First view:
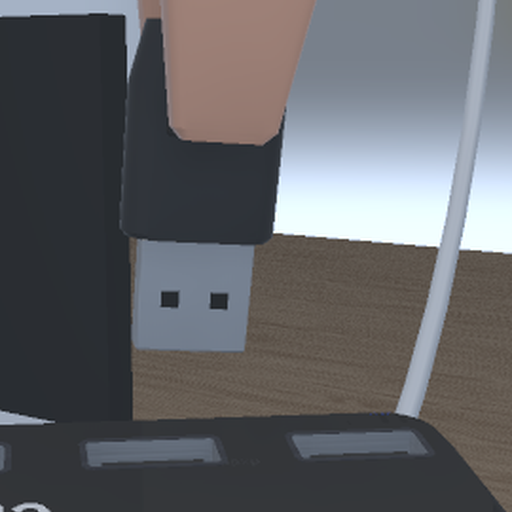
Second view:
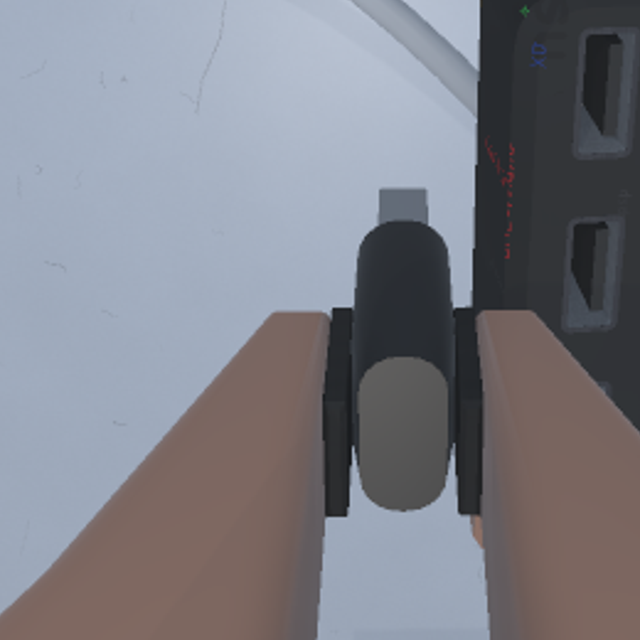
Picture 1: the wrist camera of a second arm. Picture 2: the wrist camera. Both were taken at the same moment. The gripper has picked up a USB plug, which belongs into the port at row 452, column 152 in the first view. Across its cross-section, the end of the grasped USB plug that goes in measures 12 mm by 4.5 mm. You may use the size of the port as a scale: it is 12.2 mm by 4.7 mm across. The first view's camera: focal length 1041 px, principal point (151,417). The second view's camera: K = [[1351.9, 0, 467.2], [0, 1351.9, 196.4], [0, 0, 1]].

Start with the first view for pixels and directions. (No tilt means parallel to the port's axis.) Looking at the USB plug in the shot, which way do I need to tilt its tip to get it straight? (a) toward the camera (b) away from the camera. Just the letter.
b
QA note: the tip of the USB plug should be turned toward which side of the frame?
Right
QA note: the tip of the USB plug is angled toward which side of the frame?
Left
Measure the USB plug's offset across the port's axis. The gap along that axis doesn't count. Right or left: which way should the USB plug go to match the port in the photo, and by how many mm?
Left, 3 mm
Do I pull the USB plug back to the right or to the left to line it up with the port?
left
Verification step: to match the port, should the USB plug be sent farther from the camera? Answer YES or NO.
NO
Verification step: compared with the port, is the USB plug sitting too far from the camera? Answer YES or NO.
YES
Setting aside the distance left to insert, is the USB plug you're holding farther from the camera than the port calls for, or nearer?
Farther
